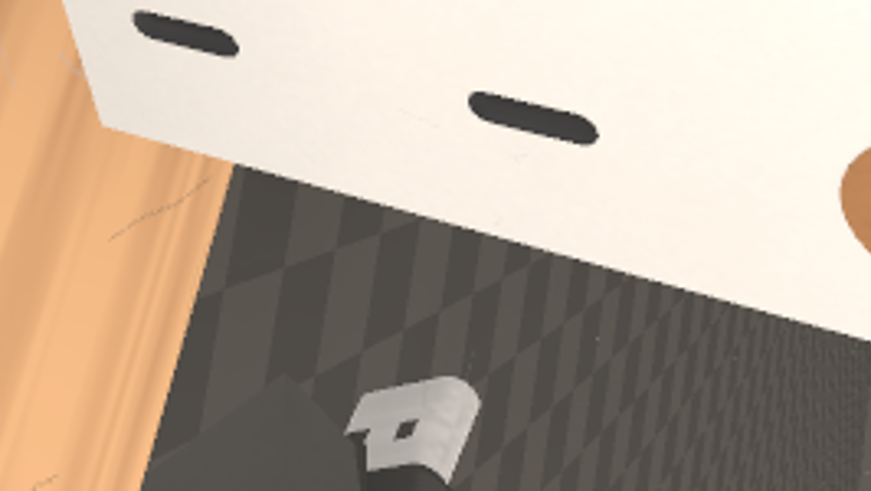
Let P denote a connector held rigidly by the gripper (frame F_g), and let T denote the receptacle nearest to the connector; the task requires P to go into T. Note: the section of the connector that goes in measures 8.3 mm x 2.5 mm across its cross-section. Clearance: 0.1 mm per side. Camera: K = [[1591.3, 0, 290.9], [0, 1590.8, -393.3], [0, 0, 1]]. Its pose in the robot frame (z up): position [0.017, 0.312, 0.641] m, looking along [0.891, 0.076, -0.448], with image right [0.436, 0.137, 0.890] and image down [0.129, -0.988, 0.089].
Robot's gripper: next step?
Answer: Swing the connector's rear end 4 degrees to the far side, pivoting on its tip. Twist it 36 degrees clockwise, as seen from its rear end. Move the connector 1 mm to the near side. Then guide it straight in.

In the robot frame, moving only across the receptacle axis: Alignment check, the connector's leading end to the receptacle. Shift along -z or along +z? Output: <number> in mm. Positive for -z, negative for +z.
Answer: 0

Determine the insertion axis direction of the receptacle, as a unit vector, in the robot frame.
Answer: [0.79, 0.62, 0.00]

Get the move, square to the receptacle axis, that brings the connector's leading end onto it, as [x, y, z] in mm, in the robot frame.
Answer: [-0.4, 0.5, -0.1]

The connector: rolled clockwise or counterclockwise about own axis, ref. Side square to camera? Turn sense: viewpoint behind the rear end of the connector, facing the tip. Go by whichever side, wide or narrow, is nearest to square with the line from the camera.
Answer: Clockwise

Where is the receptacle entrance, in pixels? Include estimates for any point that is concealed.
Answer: (531, 118)

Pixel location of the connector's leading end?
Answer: (420, 398)

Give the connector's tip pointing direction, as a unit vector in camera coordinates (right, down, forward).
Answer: [0.44, -0.45, 0.78]

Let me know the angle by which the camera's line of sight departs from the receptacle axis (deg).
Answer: 52

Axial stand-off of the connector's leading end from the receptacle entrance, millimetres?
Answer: 19 mm

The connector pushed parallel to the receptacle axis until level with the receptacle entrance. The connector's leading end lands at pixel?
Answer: (534, 125)
